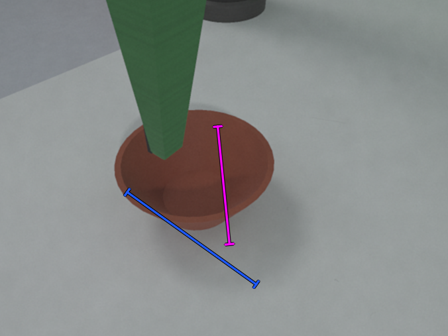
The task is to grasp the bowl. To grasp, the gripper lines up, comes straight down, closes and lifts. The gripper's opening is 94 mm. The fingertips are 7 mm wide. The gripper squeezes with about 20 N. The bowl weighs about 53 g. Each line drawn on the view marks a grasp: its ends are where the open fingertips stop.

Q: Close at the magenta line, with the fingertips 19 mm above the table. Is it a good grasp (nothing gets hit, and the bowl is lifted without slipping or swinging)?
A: Yes.
